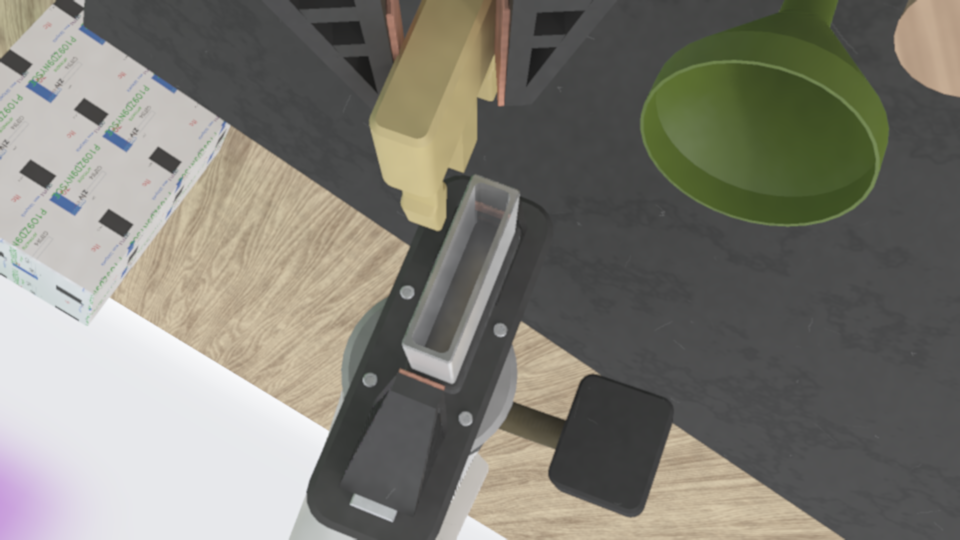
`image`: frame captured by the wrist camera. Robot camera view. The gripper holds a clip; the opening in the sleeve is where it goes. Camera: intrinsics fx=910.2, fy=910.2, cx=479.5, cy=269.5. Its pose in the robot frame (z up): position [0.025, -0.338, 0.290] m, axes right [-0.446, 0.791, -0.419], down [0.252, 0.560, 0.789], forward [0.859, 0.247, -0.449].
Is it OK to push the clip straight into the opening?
Not yet. Shift the clip 18.9 mm closer to the camera. Then slide it straight in.

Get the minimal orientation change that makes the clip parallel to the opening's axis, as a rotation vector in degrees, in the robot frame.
[0, 1, 0]

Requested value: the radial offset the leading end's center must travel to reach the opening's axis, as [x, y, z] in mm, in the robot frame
[-0.5, 10.0, 16.0]

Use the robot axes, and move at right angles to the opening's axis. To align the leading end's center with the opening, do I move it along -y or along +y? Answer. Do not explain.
+y

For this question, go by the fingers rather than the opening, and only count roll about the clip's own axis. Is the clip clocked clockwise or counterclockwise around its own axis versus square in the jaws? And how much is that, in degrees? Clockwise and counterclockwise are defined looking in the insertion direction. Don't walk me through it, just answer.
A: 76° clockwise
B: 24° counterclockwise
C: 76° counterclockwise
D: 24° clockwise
D

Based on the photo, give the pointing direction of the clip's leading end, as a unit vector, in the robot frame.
[0.90, 0.39, -0.21]

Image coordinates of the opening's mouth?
x=462, y=265

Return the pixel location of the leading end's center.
x=453, y=151

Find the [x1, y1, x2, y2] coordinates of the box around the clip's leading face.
[406, 75, 498, 231]

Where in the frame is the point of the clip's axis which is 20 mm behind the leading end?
x=451, y=107

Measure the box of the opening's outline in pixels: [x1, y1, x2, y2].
[409, 180, 512, 355]

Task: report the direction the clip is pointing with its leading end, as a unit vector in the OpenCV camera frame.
[0.00, 0.28, 0.96]

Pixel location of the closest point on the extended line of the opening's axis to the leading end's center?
x=460, y=240

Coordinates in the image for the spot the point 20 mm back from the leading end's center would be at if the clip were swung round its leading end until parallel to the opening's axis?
x=451, y=108

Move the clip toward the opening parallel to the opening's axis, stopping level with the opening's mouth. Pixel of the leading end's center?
x=455, y=184

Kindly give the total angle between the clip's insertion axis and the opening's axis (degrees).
1
